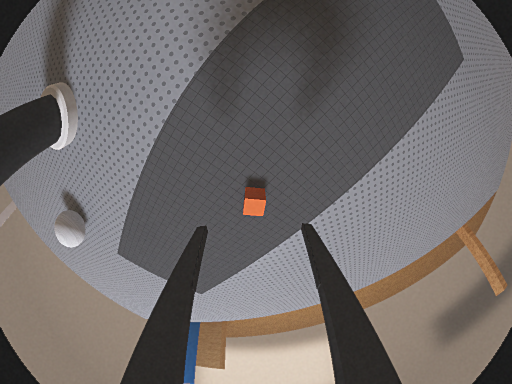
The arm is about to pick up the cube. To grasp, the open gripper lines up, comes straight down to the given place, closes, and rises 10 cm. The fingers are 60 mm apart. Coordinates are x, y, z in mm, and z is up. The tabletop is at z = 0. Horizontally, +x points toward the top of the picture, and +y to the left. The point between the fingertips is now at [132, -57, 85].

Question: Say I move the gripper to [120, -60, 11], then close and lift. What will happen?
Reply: The fingers miss it, and close on air.

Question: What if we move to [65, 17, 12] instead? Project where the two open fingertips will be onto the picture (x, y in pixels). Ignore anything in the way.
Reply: [171, 222] and [216, 223]

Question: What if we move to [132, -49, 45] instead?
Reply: [207, 193] and [280, 191]

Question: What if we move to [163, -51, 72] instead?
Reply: [194, 176] and [294, 173]

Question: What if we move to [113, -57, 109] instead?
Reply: [207, 276] and [303, 274]

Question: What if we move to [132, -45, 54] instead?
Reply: [200, 200] and [277, 198]

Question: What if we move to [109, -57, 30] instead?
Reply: [222, 204] and [285, 203]

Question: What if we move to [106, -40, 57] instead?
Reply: [199, 226] and [269, 225]

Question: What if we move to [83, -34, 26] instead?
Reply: [204, 221] and [260, 221]
